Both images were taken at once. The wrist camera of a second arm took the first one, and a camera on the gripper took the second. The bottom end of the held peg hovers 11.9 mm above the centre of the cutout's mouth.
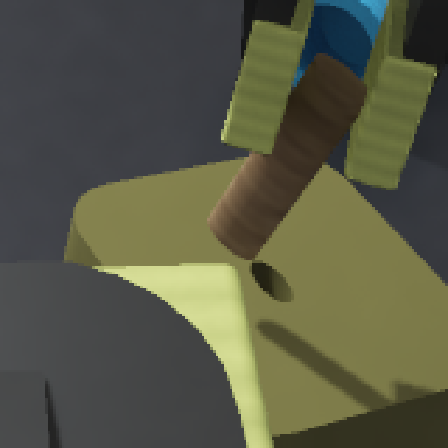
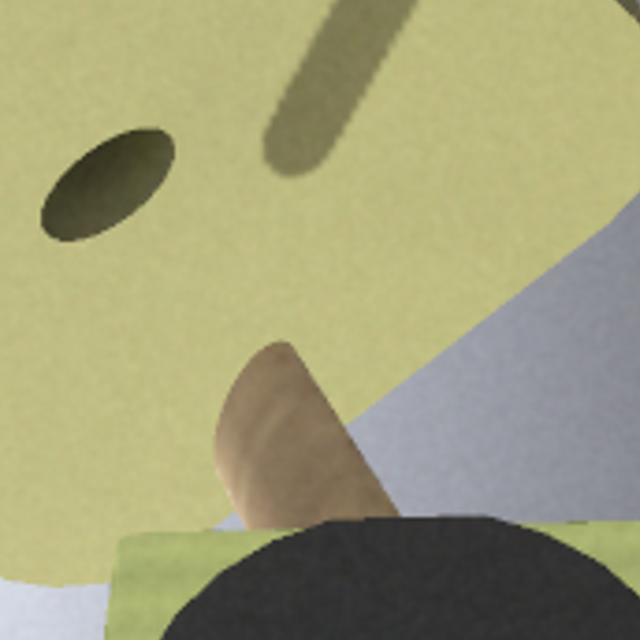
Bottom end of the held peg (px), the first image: [231, 237]
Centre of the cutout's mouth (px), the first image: [271, 281]
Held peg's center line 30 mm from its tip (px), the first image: [314, 118]
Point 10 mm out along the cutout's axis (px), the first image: [286, 234]
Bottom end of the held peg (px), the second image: [257, 413]
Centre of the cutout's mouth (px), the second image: [107, 185]
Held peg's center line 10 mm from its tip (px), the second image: [309, 506]
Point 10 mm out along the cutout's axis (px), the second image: [112, 296]
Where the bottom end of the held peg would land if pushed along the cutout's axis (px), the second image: [240, 278]
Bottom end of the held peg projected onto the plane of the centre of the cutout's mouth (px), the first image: [214, 295]
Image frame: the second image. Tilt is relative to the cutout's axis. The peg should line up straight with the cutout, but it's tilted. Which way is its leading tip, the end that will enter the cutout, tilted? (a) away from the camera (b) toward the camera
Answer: a
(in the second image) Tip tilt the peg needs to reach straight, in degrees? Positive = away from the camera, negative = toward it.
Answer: -12.6°
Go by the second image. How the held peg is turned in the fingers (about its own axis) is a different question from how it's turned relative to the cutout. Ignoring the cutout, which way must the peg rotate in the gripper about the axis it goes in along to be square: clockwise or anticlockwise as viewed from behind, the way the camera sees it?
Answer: anticlockwise
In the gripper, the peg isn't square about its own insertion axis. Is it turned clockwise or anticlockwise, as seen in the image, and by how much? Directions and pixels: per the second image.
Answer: clockwise, 26.9°
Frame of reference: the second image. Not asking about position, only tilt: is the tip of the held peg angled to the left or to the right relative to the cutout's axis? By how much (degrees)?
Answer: Left, 11.7°
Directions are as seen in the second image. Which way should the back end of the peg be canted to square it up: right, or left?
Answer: It should be canted left.
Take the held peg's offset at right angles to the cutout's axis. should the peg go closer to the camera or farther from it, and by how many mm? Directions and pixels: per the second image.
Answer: closer to the camera, 8 mm
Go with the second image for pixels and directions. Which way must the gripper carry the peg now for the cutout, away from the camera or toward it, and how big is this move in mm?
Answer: Toward the camera, 8 mm.
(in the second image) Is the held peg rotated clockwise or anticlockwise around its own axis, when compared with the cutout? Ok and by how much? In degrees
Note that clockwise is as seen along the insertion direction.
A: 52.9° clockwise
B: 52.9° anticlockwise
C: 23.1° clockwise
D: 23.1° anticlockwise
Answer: D
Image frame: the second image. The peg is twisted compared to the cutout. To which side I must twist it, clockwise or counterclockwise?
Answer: Clockwise
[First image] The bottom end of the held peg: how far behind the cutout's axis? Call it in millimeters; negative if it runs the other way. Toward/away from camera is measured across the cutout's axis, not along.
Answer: -7
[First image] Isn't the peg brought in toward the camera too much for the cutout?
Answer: Yes
